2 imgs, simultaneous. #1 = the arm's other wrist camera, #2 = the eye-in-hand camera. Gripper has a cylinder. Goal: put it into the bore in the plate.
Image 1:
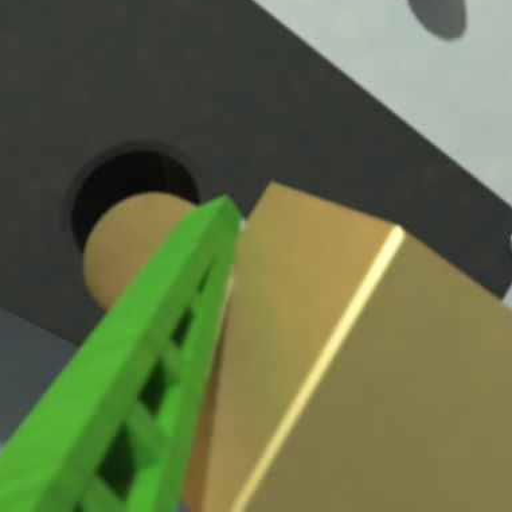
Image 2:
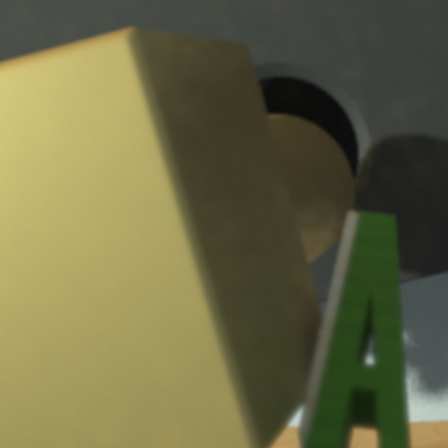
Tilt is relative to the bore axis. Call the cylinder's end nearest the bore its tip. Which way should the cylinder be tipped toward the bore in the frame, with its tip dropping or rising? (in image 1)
rising

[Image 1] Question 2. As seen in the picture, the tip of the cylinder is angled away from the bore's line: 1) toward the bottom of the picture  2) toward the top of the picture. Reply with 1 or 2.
1

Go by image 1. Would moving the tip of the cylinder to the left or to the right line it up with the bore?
Right

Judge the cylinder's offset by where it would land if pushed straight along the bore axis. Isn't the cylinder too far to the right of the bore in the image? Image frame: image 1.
No

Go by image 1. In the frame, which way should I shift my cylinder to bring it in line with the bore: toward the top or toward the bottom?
top

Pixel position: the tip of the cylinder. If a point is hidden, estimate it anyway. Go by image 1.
[146, 255]

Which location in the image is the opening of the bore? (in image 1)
[139, 215]

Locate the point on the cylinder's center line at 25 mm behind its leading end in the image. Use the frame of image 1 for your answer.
[202, 292]

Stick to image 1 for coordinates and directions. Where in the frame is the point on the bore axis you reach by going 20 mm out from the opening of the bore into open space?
[174, 248]

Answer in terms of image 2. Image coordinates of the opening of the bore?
[284, 153]

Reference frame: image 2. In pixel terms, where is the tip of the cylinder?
[284, 189]

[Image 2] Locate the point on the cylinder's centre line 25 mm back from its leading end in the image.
[234, 209]

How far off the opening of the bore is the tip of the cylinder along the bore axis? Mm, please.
10 mm

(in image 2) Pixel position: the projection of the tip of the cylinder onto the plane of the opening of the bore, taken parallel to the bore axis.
[298, 178]

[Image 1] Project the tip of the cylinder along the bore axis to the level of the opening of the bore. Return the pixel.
[130, 238]

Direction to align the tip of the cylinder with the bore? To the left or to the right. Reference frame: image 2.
Left

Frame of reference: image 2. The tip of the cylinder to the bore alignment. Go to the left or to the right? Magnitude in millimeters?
2 mm left
